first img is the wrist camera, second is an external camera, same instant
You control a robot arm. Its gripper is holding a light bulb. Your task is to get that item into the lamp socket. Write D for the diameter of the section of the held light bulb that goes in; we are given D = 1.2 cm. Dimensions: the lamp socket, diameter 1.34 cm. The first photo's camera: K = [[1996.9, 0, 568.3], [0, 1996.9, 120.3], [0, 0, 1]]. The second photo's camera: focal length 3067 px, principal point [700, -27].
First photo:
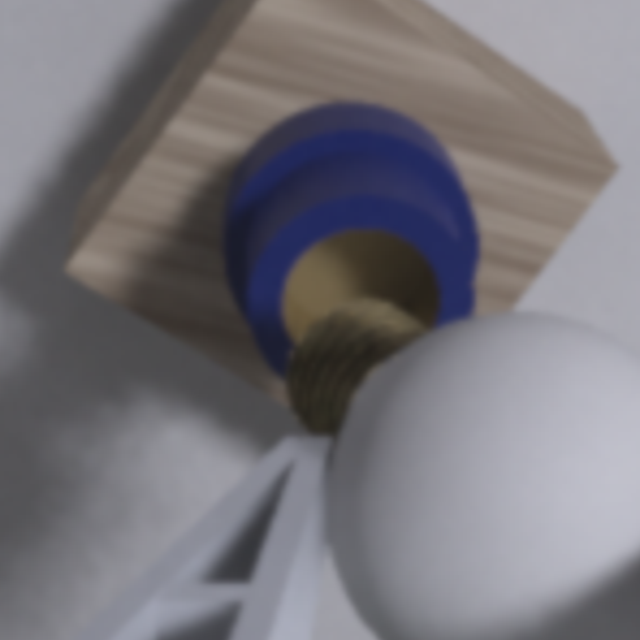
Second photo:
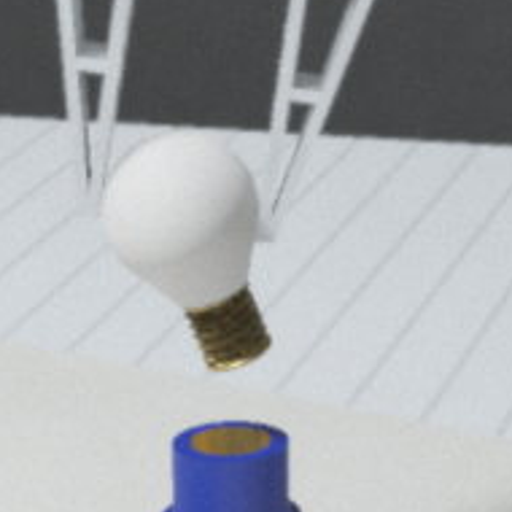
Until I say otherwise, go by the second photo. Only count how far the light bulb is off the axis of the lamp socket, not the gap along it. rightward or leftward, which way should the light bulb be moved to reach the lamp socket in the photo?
leftward

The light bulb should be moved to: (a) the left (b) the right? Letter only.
a

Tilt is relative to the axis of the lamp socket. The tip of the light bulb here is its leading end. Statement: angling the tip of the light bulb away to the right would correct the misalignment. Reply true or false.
false
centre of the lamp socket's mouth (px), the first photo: [362, 302]
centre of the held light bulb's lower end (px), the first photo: [353, 370]
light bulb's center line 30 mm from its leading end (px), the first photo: [540, 520]
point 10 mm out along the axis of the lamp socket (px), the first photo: [371, 347]
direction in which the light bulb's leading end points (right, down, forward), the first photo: [-0.50, -0.22, 0.84]
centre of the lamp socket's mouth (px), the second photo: [230, 440]
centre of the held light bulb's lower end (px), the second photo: [240, 356]
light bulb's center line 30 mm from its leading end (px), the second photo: [173, 192]
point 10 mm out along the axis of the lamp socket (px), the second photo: [229, 383]
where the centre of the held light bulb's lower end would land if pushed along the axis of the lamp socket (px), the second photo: [240, 440]
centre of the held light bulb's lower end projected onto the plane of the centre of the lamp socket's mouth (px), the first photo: [342, 303]
